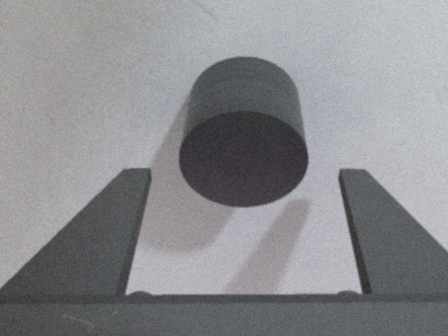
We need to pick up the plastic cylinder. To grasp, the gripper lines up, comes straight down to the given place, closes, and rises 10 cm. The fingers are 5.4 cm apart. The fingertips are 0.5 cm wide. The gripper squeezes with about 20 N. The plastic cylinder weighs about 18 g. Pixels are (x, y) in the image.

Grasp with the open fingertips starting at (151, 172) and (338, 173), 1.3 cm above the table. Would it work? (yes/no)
no
